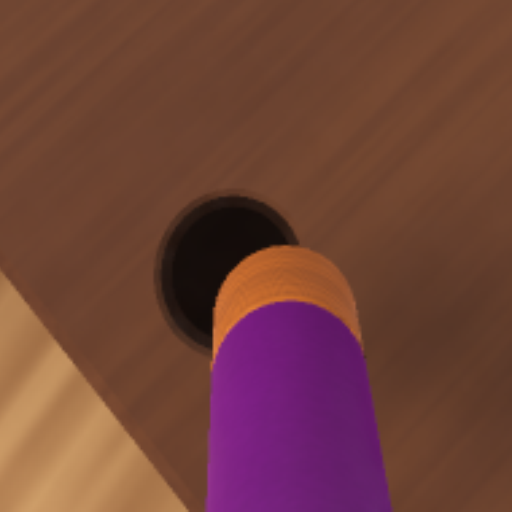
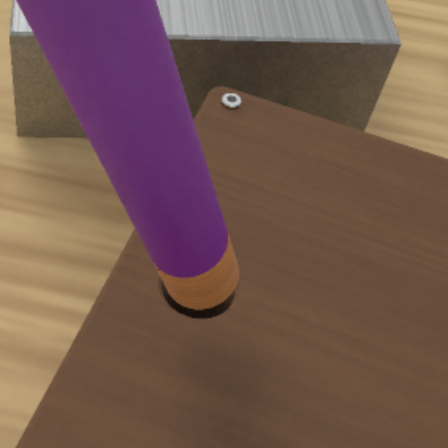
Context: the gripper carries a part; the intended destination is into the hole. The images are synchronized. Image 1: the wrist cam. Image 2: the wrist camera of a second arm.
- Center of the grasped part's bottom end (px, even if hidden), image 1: (284, 313)
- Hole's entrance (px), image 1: (232, 272)
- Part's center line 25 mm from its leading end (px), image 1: (295, 464)
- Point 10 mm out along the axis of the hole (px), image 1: (232, 272)
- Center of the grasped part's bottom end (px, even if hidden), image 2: (202, 277)
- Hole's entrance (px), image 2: (198, 285)
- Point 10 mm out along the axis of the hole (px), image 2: (207, 250)
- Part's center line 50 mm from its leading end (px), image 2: (116, 69)
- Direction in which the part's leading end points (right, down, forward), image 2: [0.27, 0.44, 0.86]
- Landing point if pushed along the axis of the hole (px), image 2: (194, 311)
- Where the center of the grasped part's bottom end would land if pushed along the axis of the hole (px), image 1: (281, 311)

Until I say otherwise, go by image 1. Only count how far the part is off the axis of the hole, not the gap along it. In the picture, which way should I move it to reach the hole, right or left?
left

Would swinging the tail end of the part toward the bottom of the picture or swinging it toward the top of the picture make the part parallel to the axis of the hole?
Up

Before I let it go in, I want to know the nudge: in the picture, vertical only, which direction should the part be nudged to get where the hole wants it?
Up
